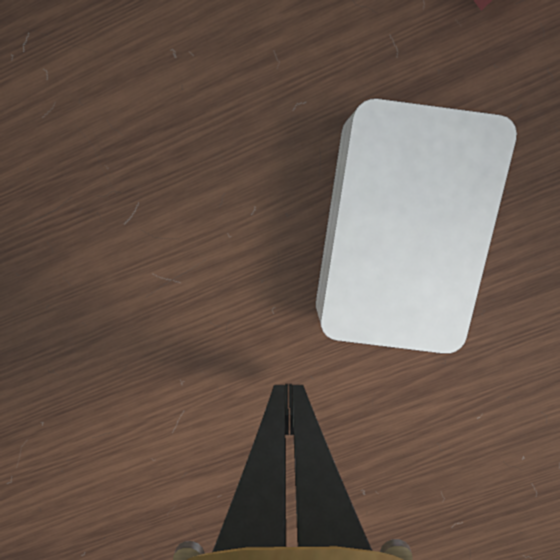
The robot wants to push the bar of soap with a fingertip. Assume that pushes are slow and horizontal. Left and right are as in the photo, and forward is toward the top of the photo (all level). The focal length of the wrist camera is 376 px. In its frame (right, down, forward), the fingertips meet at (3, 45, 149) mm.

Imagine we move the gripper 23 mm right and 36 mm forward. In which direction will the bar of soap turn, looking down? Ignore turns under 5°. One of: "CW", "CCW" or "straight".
straight
